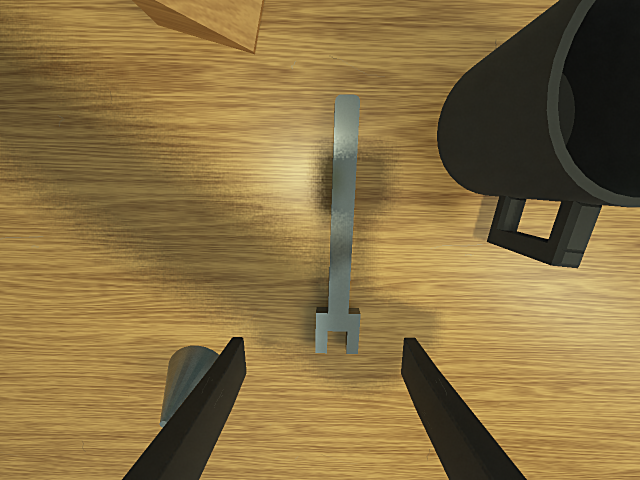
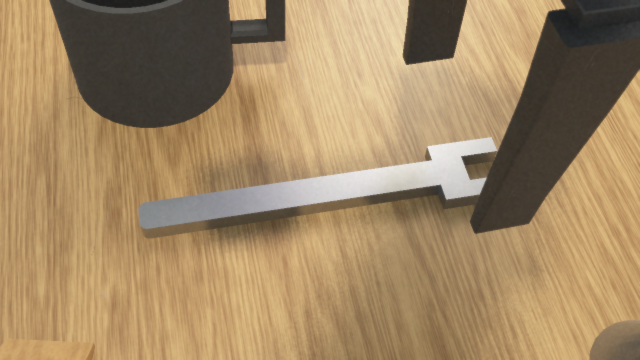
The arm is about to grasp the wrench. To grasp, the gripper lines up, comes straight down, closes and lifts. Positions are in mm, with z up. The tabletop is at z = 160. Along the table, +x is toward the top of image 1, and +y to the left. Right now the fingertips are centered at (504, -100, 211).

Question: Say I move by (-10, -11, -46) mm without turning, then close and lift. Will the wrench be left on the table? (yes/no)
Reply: no

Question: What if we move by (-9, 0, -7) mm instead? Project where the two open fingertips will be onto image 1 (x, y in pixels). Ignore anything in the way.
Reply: (250, 361) and (397, 361)

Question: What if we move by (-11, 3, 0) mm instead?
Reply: (241, 373) and (395, 373)

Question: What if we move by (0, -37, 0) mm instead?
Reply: (313, 356) and (471, 356)

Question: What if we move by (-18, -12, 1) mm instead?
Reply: (268, 385) and (422, 386)

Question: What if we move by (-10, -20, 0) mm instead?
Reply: (283, 371) and (438, 372)

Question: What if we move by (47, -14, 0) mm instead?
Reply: (265, 274) and (438, 274)

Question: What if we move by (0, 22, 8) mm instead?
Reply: (197, 366) and (363, 367)

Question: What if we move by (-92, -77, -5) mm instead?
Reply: (375, 471) and (507, 472)
